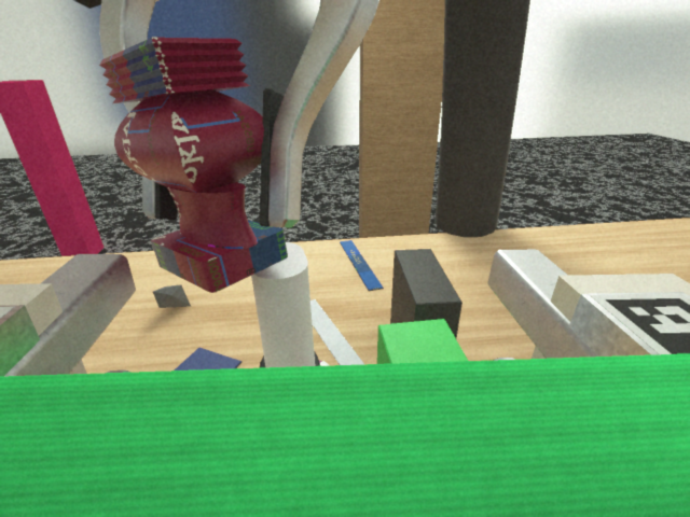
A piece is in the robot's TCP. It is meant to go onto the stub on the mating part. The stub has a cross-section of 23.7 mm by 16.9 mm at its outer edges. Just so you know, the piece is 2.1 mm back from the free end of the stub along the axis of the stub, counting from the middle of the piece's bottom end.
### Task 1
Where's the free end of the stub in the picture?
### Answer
(277, 258)
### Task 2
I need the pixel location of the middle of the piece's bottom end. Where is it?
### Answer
(222, 262)
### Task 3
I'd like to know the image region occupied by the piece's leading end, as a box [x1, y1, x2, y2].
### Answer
[157, 238, 291, 294]
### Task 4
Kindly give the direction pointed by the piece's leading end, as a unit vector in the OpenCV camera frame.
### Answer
[0.11, 0.91, 0.41]
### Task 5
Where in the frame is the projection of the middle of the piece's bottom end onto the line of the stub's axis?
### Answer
(277, 252)
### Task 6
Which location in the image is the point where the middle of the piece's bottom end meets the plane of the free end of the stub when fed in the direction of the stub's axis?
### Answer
(224, 268)
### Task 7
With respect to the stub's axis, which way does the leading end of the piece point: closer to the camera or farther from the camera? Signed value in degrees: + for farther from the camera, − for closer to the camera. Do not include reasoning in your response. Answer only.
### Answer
-6
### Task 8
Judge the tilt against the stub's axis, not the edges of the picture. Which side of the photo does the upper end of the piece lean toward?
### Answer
The left.
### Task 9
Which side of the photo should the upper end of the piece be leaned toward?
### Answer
The right.
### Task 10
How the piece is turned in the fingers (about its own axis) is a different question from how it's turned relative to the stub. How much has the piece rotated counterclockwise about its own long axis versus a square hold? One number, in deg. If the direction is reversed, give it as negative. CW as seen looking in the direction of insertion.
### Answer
-15
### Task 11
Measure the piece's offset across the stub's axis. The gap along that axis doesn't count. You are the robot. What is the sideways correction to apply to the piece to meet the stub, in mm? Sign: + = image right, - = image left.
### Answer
+15.6 mm
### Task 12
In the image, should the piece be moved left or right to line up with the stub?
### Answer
Right
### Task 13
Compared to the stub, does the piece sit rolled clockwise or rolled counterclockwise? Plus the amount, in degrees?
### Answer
32 deg counterclockwise
